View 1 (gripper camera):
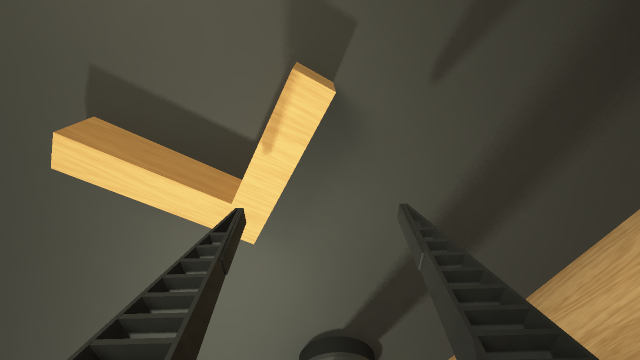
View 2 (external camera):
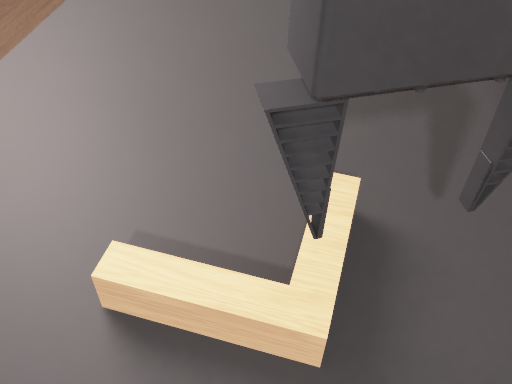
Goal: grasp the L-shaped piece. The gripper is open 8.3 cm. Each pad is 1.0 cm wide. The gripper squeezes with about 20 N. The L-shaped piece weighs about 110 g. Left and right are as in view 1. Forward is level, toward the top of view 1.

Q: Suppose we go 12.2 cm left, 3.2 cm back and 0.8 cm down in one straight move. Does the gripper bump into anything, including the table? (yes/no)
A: no
